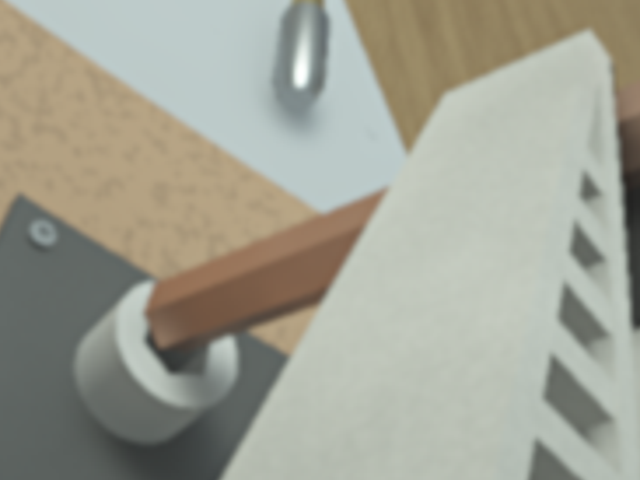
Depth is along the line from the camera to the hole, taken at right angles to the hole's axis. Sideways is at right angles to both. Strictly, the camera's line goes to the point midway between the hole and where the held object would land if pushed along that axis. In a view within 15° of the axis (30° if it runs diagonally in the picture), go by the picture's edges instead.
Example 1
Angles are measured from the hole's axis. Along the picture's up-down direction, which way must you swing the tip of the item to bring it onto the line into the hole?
Downward
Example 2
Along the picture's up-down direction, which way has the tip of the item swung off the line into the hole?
Upward
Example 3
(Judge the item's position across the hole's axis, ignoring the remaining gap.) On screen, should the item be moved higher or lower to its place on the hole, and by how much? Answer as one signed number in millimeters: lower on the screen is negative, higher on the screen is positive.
-3 mm
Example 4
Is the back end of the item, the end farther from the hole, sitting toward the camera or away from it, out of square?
Away from it
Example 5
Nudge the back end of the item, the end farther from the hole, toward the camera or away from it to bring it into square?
Toward the camera
